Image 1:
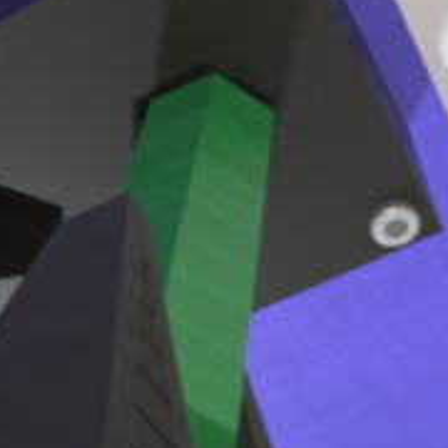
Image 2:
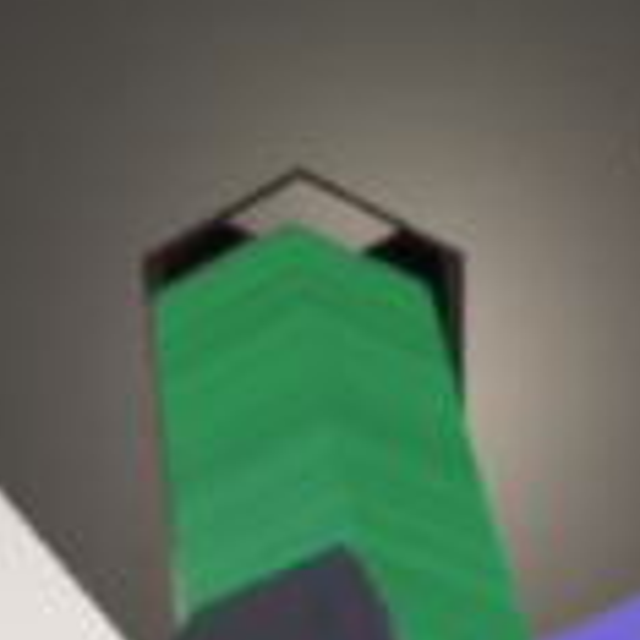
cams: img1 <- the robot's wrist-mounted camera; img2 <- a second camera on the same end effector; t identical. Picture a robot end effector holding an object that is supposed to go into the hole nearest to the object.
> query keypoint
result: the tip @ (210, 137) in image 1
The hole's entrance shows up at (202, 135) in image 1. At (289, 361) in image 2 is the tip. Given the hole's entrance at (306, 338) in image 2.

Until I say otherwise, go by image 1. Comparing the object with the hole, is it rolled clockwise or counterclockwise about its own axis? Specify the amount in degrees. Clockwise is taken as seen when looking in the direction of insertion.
2° clockwise

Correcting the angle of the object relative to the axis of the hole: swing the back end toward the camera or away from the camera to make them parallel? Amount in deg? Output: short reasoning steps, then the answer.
Tip at (210, 137)
30 mm back along its center line: (182, 269)
If it were straight, that would be at (220, 282)
The difference has a component of 13.4 px toward the camera
At about 7.13 px/mm, that's 13.4 / 7.13 = 1.9 mm
Its back end leans asin(1.9 / 30) = 4° that way, so its tip points away from the camera
=> 4° away

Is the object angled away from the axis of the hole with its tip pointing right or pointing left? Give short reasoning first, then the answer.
Tip at (210, 137)
30 mm back along its center line: (182, 269)
If it were straight, that would be at (220, 282)
The difference has a component of 37.2 px left
At about 9.17 px/mm, that's 37.2 / 9.17 = 4.1 mm
Its back end leans asin(4.1 / 30) = 8° that way, so its tip points right
=> right

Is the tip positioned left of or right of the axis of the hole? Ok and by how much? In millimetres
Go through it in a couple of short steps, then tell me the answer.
Tip at (210, 137), hole at (202, 135)
Gap along the axis ≈ 1.5 mm
Pushed straight in, it lands at (209, 131)
Its miss has a component of 7.7 px right
Scale that way ≈ 7.56 px/mm
Offset = 7.7 / 7.56 = 1.0 mm
=> 1.0 mm right
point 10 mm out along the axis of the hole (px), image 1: (205, 177)
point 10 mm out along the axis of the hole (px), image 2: (300, 428)
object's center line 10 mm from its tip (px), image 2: (308, 460)
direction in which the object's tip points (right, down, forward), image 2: [-0.14, -0.70, 0.70]
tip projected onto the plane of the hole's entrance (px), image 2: (290, 348)

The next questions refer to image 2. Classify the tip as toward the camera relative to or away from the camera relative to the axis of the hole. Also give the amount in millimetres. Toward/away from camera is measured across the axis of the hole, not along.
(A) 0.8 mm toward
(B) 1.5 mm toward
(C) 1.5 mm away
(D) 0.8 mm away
D

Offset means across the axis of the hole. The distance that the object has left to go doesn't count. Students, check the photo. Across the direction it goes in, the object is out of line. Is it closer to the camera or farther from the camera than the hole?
Farther
